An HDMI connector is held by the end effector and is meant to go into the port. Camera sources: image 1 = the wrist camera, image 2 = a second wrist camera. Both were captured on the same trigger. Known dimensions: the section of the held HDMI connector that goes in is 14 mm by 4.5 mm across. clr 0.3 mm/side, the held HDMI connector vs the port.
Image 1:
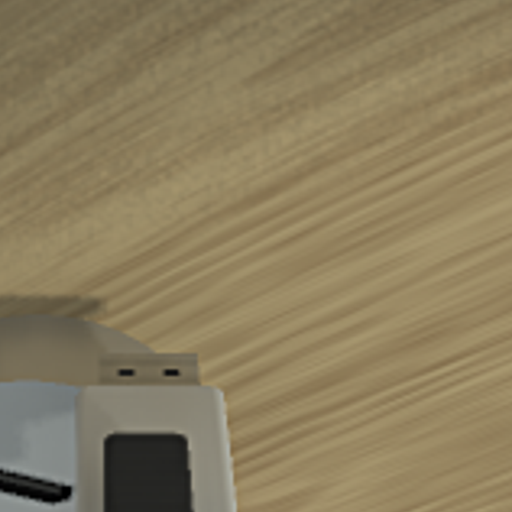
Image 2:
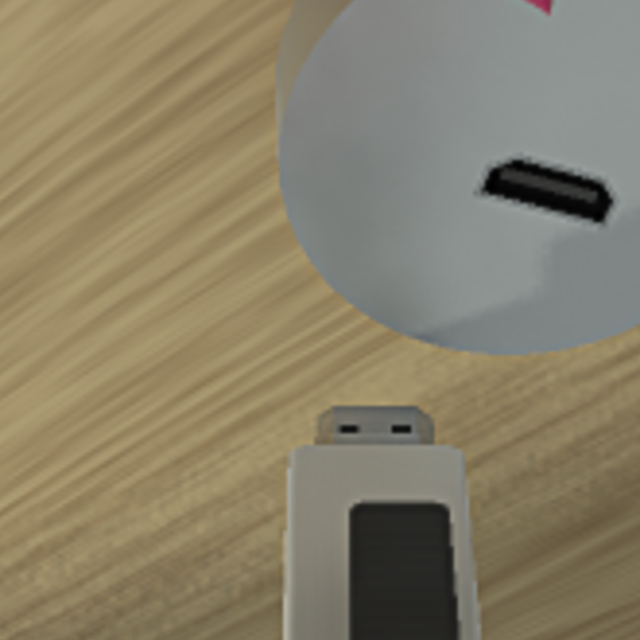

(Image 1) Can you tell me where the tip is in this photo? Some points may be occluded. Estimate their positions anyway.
(147, 364)
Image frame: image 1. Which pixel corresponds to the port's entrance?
(27, 486)
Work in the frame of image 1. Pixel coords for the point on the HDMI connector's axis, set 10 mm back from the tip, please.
(149, 412)
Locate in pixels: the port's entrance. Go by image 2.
(551, 189)
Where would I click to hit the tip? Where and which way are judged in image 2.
(374, 418)
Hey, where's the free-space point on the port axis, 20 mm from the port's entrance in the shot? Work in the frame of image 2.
(587, 302)
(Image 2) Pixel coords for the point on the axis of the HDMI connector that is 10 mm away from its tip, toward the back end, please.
(376, 477)
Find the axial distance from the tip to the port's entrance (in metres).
0.0030
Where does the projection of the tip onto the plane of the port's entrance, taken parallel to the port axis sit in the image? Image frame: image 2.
(372, 402)
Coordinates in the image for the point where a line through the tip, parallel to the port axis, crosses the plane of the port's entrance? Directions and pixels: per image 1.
(147, 350)
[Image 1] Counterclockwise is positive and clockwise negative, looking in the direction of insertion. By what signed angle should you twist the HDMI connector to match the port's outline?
-16.5°
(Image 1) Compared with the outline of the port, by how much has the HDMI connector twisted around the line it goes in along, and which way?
Anticlockwise, 16.5°.
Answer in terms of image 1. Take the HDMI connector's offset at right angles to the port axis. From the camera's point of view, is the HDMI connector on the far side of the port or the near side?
The near side
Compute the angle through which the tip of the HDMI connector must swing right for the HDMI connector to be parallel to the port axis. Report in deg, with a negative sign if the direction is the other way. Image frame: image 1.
3.3
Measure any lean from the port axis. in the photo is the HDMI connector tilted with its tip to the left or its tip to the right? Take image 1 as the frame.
left
